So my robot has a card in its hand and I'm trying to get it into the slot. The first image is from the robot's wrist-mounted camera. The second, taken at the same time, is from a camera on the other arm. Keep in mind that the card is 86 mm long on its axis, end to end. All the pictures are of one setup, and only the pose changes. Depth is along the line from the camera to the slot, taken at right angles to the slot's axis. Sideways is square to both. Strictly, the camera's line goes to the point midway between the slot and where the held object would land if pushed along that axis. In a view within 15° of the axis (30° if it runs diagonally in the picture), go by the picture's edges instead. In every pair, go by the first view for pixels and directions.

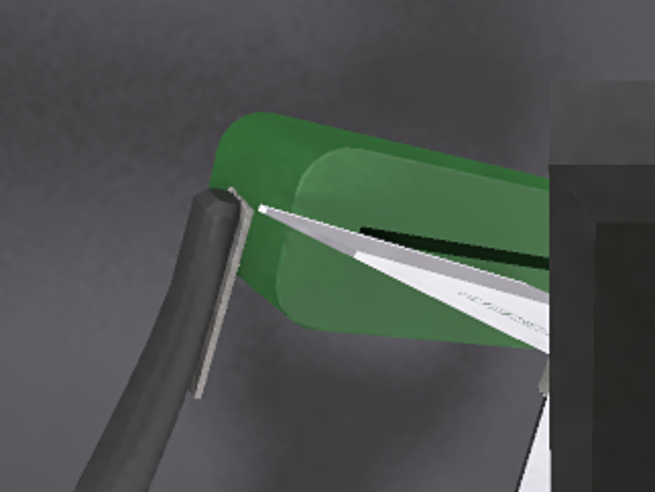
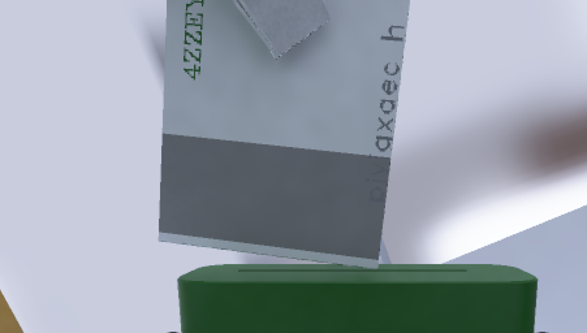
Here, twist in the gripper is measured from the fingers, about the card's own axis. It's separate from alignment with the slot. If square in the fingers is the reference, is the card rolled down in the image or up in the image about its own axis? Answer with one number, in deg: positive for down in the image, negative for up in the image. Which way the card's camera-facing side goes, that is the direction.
-28
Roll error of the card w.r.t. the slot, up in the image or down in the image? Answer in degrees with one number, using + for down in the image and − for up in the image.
-7
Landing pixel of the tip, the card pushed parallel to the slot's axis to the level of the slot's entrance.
(396, 244)

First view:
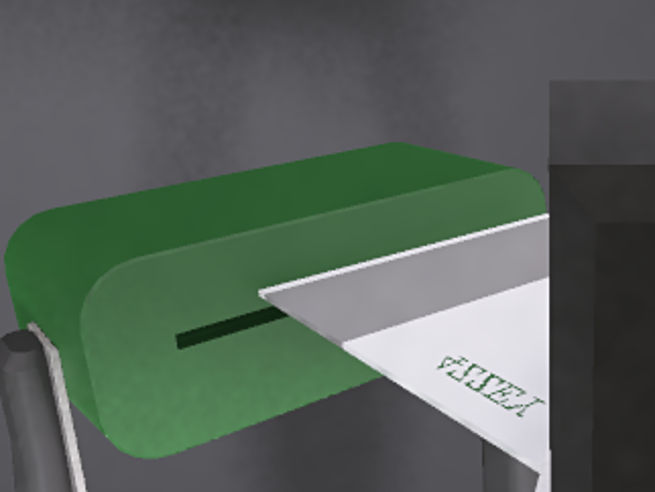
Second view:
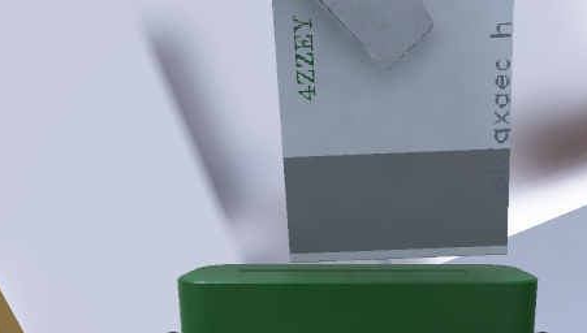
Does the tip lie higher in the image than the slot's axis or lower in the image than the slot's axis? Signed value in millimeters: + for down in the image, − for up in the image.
-9.9
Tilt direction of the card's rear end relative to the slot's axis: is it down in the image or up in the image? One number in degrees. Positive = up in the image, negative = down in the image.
-2
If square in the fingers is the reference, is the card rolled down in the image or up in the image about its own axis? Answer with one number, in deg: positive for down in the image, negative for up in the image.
0
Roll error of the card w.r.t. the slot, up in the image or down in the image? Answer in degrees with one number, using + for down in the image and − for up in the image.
0
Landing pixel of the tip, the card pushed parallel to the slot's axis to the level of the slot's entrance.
(408, 247)
